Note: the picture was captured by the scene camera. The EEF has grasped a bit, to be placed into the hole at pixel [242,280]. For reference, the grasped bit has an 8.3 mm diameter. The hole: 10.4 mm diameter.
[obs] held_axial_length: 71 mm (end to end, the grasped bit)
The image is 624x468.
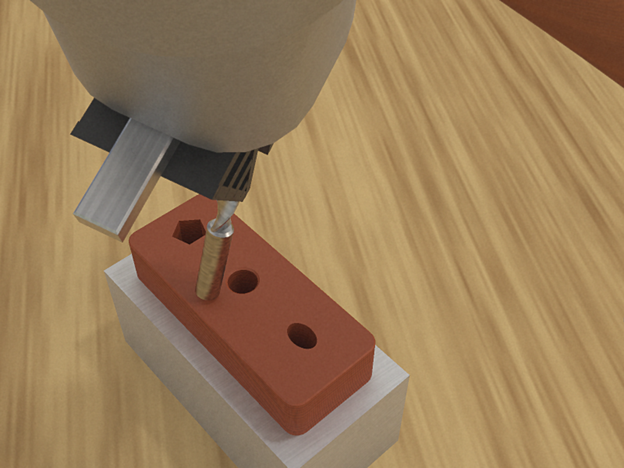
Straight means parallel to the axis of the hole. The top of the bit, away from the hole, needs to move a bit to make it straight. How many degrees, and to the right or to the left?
13° to the left
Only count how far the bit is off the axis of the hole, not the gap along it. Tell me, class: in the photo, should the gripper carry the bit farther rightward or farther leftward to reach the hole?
It should carry it farther rightward.
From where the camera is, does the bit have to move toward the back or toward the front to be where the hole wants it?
back
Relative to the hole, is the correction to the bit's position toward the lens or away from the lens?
Away from the lens
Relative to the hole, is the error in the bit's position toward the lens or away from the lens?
Toward the lens
